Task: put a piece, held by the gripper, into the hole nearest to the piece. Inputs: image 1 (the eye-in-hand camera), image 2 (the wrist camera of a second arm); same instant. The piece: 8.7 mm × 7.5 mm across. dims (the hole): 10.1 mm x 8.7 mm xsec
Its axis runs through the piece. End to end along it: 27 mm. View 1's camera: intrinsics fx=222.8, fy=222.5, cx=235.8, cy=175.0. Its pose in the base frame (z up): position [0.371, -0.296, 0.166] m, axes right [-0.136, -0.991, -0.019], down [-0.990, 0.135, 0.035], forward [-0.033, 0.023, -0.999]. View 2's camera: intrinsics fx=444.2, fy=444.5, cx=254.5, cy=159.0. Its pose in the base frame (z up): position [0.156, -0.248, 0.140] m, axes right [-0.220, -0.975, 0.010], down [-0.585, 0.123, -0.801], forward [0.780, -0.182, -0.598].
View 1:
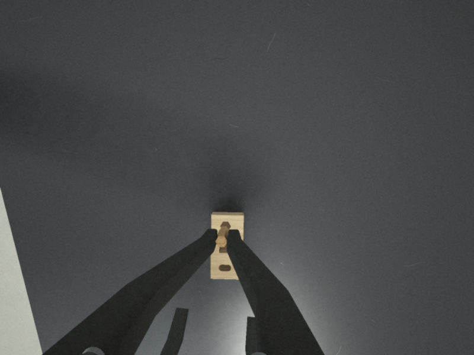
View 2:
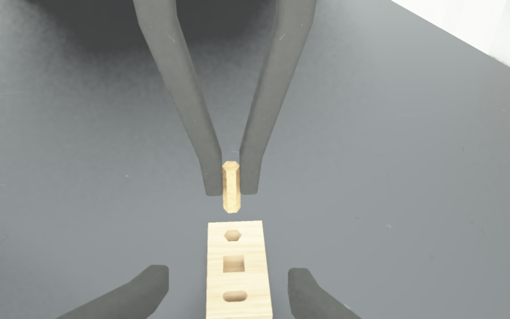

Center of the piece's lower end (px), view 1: x=224, y=230
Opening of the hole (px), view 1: x=225, y=226
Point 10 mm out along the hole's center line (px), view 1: x=224, y=229
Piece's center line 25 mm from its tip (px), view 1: x=221, y=240
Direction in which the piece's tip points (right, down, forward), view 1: [0.02, -0.04, 1.00]
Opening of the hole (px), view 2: x=232, y=235
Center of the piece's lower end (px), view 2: x=232, y=207
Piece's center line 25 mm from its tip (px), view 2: x=230, y=169
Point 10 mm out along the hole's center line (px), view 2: x=232, y=221
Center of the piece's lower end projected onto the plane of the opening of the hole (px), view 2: x=232, y=233
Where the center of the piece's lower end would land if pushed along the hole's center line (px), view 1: x=225, y=225
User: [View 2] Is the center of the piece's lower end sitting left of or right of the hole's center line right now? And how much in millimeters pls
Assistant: Right, 0.1 mm
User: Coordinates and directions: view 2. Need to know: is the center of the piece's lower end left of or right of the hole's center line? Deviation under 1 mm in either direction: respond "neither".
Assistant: neither
